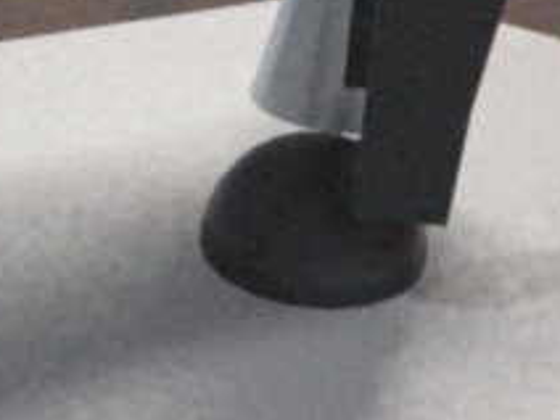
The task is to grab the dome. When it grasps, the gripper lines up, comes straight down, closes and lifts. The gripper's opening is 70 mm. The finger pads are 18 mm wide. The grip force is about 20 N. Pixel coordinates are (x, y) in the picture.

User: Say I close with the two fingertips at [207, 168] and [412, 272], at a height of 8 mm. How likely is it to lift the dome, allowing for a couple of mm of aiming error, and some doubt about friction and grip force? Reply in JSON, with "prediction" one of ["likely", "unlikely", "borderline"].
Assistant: {"prediction": "likely"}
